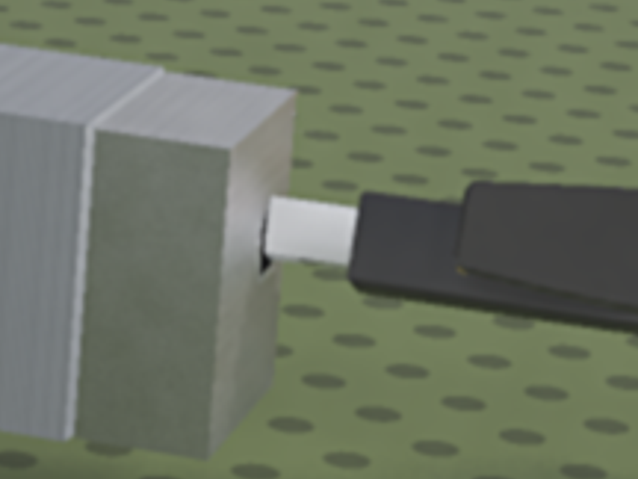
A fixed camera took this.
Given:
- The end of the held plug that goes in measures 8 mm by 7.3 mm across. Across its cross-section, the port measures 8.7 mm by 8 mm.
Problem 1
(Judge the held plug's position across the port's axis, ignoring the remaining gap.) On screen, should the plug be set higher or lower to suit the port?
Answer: lower
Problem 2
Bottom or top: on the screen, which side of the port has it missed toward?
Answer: top
